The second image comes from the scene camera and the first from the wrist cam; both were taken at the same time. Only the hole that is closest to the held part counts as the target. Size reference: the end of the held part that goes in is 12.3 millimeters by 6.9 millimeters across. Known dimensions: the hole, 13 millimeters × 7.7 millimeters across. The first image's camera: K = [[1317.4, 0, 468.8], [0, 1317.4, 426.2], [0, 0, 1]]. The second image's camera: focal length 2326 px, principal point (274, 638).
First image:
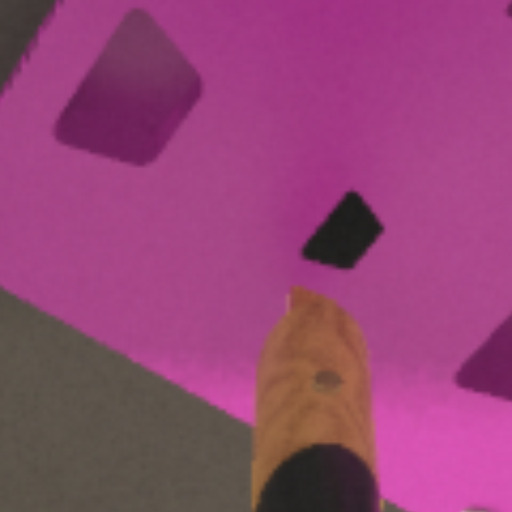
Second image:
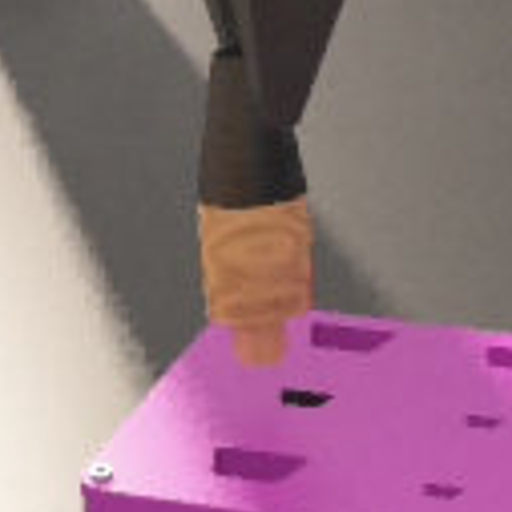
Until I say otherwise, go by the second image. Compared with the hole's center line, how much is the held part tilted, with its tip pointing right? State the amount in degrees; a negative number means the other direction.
1.1
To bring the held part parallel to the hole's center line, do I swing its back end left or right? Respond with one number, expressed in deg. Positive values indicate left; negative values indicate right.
-1.1
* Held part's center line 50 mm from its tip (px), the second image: (249, 154)
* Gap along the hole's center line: 9.5 mm
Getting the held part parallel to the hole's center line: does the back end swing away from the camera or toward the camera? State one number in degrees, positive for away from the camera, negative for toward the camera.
3.1
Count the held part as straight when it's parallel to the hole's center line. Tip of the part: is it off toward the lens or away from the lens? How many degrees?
Away from the lens, 3.1°
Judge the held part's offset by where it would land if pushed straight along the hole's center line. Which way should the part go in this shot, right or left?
It should go right.
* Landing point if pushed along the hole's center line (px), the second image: (263, 395)
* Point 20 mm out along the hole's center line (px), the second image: (301, 319)
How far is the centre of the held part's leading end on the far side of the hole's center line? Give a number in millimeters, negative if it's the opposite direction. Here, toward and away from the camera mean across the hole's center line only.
2.3
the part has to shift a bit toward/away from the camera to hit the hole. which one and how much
toward, 2.3 mm
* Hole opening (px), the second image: (303, 398)
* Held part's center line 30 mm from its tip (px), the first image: (314, 463)
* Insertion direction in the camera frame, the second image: [0.03, 0.84, 0.54]
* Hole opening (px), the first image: (345, 236)
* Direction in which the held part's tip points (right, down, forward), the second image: [0.05, 0.81, 0.58]
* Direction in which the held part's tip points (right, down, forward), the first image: [-0.11, -0.63, 0.77]
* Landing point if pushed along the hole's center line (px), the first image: (312, 286)
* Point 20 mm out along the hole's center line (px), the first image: (343, 312)
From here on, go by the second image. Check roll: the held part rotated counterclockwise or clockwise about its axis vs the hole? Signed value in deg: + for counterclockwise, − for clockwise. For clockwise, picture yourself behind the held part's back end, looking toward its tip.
27.8
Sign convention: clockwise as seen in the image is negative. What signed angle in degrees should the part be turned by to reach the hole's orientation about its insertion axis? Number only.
-27.8
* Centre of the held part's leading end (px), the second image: (261, 358)
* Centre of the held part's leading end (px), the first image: (310, 322)
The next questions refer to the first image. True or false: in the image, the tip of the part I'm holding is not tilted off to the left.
False
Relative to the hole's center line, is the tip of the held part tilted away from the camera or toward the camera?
Toward
